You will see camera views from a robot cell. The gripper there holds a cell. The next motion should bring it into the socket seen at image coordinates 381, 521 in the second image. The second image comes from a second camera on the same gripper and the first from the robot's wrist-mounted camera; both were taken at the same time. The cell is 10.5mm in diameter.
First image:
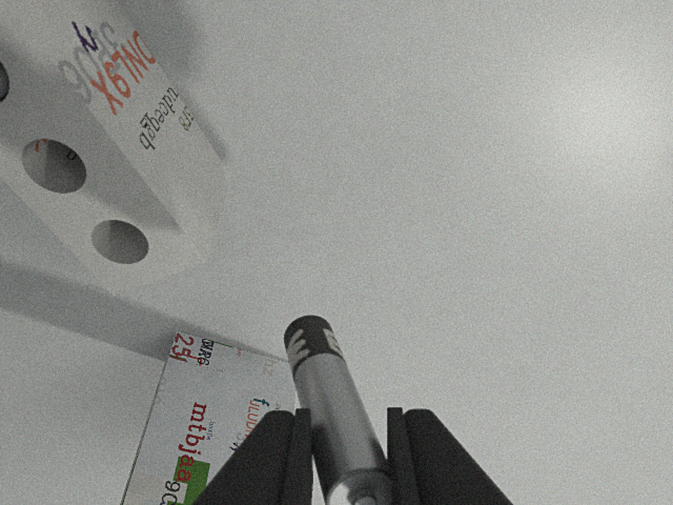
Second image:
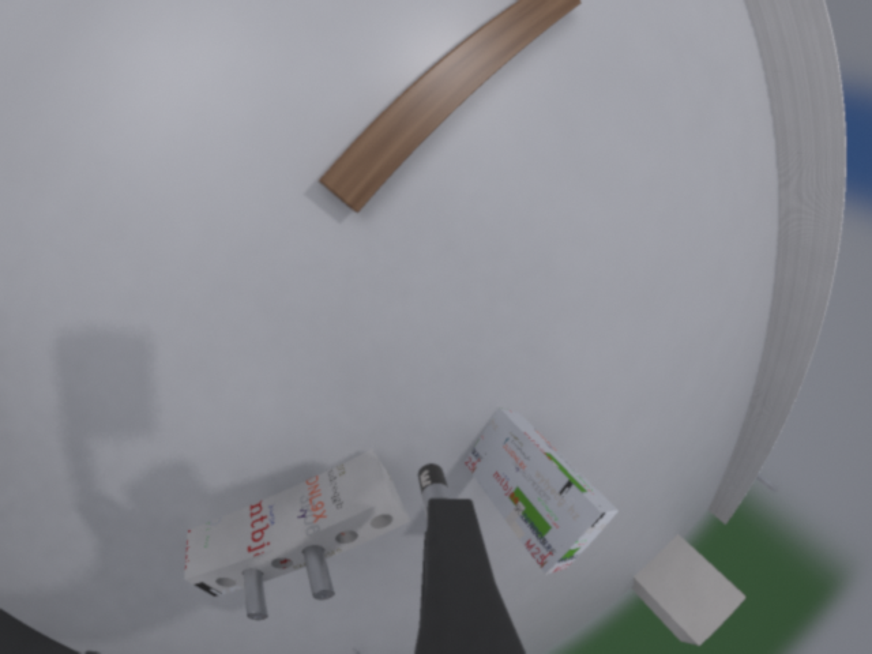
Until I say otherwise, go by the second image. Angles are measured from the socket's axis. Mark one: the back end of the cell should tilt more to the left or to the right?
right

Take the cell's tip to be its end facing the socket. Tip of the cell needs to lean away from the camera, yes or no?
No

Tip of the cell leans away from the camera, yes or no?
Yes

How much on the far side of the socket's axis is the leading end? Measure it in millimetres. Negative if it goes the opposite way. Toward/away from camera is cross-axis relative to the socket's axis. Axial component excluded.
-31

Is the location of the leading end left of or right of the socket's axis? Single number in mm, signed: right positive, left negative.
+29

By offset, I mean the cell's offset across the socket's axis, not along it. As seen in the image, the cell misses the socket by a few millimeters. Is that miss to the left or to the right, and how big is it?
To the right, 29 mm

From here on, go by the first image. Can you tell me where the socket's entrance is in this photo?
(120, 242)

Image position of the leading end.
(308, 335)

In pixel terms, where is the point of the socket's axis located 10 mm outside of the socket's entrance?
(104, 274)

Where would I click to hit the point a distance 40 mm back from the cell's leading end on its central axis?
(355, 477)

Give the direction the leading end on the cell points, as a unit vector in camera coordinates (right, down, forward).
[-0.22, -0.38, 0.90]

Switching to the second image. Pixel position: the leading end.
(430, 473)

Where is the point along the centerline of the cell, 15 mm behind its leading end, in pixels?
(435, 494)

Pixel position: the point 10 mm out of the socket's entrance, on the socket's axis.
(388, 537)

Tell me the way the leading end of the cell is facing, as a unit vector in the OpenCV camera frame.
[-0.15, -0.16, 0.98]

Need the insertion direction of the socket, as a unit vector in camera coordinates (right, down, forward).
[-0.39, -0.38, 0.84]

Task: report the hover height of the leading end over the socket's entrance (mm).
9 mm

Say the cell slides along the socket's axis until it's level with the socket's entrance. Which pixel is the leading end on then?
(422, 459)

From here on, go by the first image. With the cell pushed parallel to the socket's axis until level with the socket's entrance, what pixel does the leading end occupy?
(309, 305)
